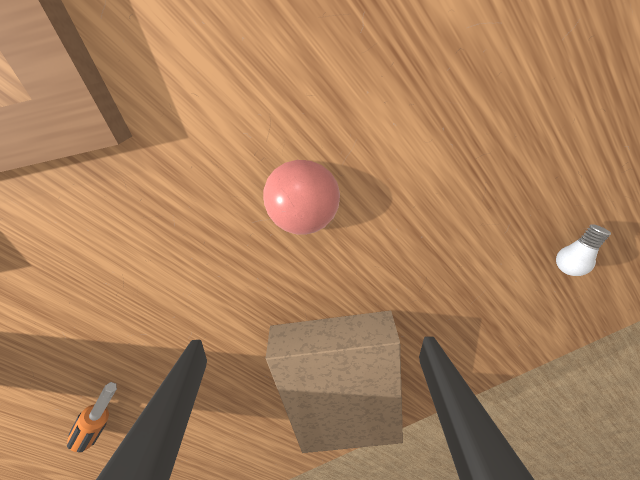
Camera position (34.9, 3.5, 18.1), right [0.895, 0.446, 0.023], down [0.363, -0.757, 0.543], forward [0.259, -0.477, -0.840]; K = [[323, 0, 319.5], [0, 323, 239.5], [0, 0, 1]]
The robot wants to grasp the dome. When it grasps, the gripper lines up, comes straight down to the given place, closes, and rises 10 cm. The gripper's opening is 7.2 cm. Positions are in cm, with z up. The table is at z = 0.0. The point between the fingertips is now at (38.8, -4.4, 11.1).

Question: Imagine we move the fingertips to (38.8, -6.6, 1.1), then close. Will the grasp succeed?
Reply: No

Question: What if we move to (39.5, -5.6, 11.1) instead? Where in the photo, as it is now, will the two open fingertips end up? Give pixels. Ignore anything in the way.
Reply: (215, 376) and (417, 372)

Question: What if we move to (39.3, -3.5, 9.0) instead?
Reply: (240, 293) and (431, 291)

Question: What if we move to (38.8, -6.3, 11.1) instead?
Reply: (189, 381) and (390, 377)

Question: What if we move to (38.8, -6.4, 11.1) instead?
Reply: (189, 382) and (389, 379)
